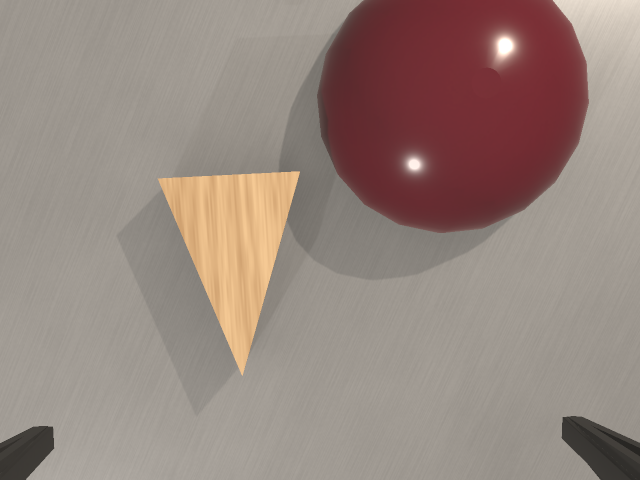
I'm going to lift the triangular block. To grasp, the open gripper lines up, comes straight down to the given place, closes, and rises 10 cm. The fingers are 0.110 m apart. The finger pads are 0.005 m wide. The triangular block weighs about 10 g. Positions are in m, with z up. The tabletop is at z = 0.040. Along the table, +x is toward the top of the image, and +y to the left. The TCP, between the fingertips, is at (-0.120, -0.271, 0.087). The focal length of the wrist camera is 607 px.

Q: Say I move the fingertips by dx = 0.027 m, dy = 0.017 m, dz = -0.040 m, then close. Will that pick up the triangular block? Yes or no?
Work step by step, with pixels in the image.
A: Open fingertips: (46, 282) and (445, 277)
Their height above the table: 0.007 m
Way in: clear.
The fingers overlap it by 0.010 m from their tips.
Width at the pads: 0.017 m
Once gripped, the pads press on it about 20° from head-on.
Weight: about 10 g
Center of mass: (237, 240), 0.011 m horizontally from the middle of where it's gripped
The pads can hold that.
Answer: Yes

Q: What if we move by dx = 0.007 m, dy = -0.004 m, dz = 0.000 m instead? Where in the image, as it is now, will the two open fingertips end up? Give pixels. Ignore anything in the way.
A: (71, 406) and (581, 397)
